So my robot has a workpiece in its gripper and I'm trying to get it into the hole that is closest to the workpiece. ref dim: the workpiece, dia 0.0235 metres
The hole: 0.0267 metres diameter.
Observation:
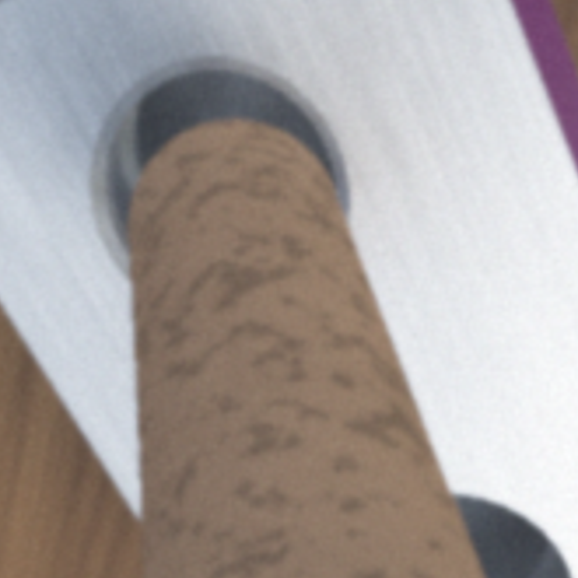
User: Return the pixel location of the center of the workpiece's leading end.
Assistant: (236, 232)

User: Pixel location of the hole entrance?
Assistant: (220, 198)

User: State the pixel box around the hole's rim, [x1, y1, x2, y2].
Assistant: [103, 72, 335, 313]

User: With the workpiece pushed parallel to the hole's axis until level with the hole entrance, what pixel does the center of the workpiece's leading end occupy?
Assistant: (241, 210)

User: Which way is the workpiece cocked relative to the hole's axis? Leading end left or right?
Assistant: left

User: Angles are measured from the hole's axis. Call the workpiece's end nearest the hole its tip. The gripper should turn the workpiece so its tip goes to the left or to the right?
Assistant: So the tip goes to the right.

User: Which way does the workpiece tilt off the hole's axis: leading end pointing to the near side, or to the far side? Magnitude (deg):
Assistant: near side, 1 degree

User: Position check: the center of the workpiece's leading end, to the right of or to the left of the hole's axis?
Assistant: right
